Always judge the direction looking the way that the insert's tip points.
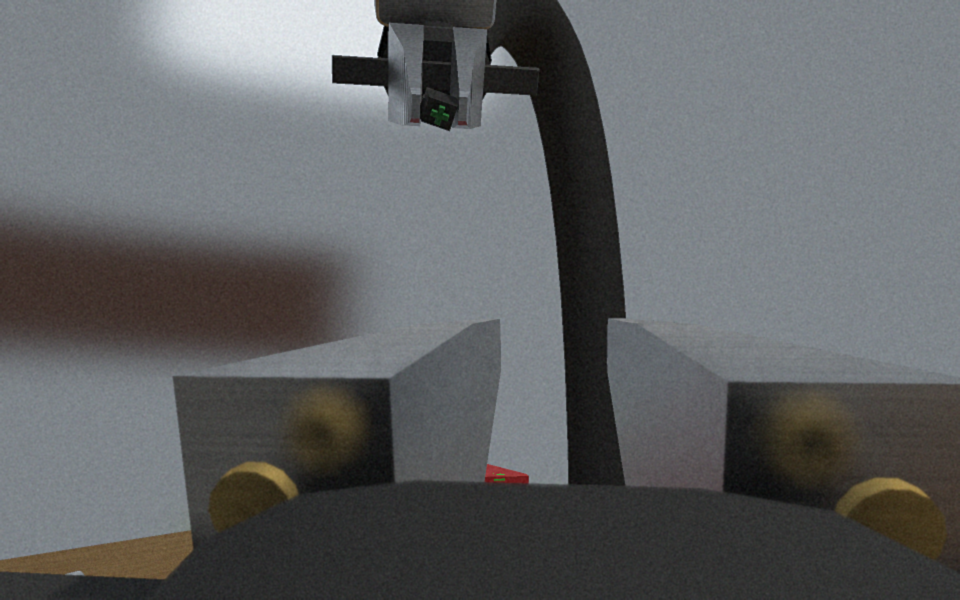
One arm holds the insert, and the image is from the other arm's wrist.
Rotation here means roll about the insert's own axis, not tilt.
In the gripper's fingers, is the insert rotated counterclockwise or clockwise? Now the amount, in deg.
counterclockwise, 15°
